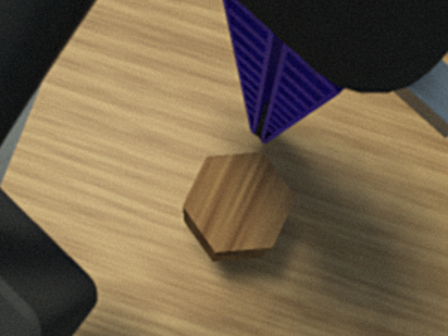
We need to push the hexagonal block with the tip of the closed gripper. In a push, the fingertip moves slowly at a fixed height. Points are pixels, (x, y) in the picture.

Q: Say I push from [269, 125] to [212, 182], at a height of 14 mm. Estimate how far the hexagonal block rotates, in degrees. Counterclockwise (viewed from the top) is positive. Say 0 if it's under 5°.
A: 26
